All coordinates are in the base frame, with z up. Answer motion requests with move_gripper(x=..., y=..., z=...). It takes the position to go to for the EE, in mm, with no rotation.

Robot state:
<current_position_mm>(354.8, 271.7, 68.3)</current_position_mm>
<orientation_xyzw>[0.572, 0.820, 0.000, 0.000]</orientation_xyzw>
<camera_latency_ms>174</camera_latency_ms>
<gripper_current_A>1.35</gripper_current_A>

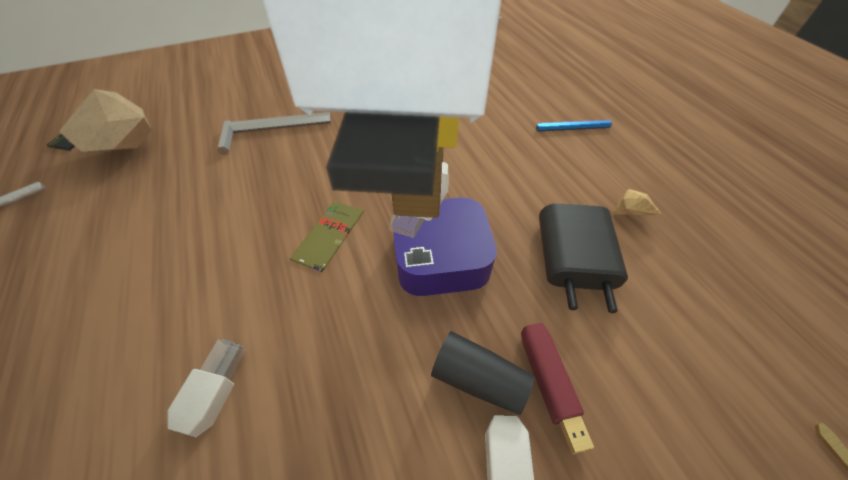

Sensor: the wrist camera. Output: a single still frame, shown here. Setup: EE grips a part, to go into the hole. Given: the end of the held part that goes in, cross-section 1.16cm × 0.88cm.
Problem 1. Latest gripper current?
1.35 A
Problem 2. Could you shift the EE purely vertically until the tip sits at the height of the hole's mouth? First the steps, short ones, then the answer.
Now at (354.8, 271.7, 68.3)
Move by (0.0, 0.0, -23.7)
x: 354.8 + 0.0 = 354.8
y: 271.7 + 0.0 = 271.7
z: 68.3 - 23.7 = 44.6
Answer: move_gripper(x=354.8, y=271.7, z=44.6)
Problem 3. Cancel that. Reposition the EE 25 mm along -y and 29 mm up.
move_gripper(x=354.8, y=246.7, z=97.3)
